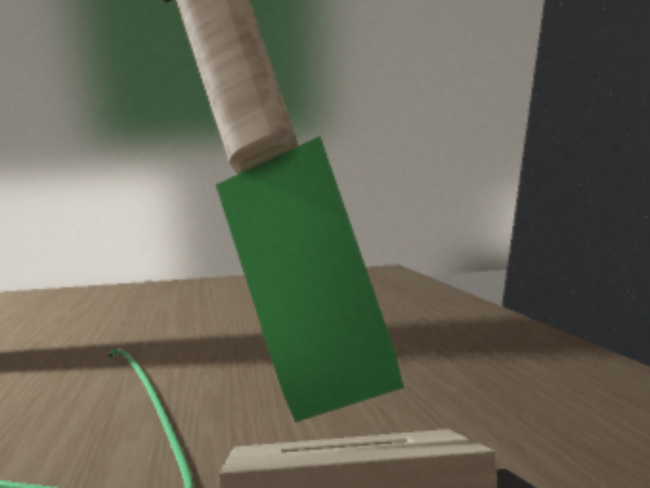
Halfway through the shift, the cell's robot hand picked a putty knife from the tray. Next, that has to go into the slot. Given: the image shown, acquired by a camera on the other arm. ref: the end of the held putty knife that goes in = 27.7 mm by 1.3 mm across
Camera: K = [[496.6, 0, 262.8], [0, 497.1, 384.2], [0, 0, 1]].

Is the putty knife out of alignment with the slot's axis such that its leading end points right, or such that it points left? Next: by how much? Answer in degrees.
Right, 14 degrees
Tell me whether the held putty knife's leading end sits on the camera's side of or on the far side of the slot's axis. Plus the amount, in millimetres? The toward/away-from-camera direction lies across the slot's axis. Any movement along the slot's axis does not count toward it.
Unclear from this view: somewhere between 13.0 mm to the camera's side and 2.0 mm to the camera's side. I'd look again from closer, or from another side.
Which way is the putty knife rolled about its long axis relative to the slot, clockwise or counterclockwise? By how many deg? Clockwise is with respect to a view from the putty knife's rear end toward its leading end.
Clockwise, 12 degrees
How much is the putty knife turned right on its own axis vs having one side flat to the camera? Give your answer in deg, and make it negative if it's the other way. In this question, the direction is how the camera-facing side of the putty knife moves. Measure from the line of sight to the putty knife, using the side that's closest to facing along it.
-6
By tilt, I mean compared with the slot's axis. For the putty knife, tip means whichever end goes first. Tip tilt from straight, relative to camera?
7° toward the camera.
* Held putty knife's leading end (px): (348, 405)
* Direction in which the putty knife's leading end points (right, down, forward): [0.30, 0.95, -0.09]
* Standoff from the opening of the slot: 10.4 mm
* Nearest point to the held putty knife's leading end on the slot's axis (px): (342, 403)
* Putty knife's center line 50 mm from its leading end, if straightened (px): (330, 185)
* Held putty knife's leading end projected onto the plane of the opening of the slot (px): (351, 450)
